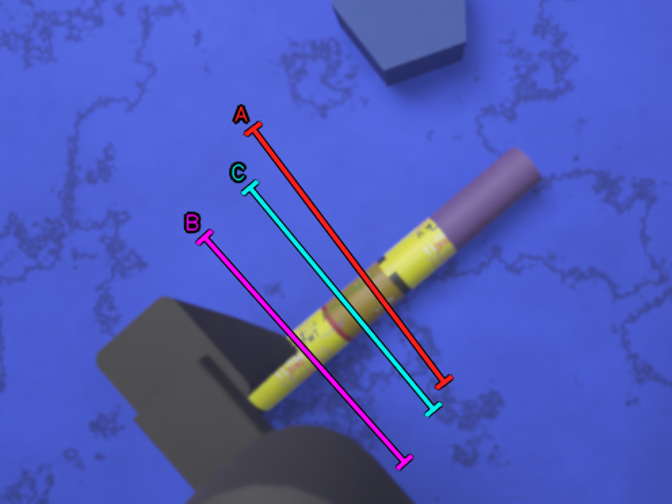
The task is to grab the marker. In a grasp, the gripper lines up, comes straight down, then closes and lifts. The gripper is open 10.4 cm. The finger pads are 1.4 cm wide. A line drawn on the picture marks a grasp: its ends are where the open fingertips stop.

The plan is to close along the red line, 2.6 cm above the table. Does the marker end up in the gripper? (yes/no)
no
